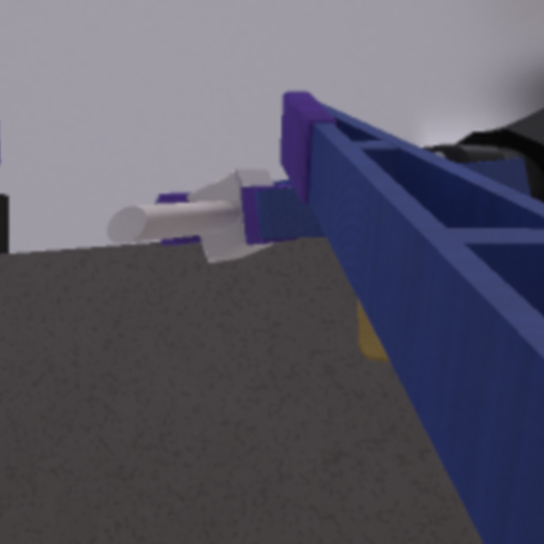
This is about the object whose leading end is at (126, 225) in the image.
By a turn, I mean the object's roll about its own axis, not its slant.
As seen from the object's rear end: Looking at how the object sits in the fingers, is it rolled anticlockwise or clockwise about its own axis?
clockwise
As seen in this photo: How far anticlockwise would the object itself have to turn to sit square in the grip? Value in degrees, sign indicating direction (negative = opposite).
-18
